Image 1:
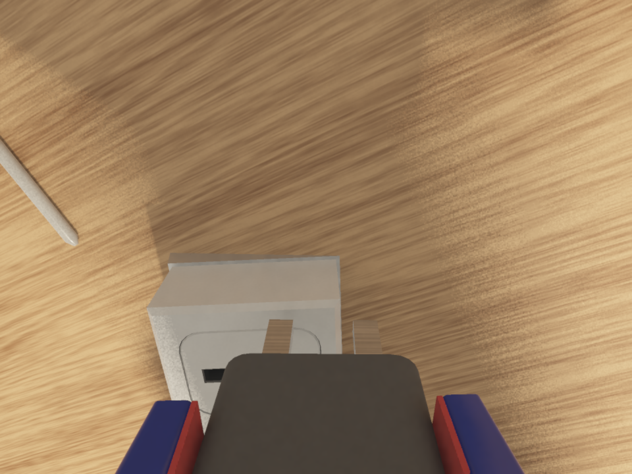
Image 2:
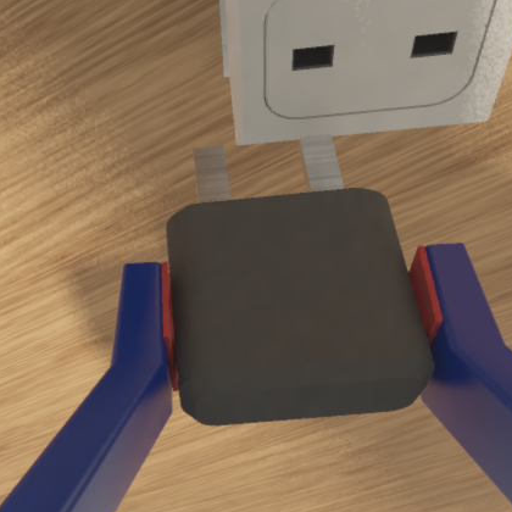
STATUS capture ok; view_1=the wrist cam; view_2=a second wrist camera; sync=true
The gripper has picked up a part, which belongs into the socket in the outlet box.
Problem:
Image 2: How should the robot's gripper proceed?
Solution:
Swing the part's back end 2.4 deg left, pivoting on its leading end. Shift the part 24 mm right and 15 mm towards the camera. Then guide it straight in.
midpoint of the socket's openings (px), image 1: (253, 373)
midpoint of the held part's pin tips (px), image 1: (323, 324)
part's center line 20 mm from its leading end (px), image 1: (321, 382)
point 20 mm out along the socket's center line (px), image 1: (243, 432)
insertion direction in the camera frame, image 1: [-0.02, -0.43, 0.90]
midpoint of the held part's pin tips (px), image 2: (260, 146)
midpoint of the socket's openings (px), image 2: (372, 51)
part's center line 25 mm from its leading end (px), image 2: (278, 243)
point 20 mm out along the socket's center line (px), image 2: (392, 131)
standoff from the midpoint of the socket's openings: 3 mm
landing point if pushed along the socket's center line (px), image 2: (259, 134)
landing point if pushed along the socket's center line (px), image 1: (322, 316)
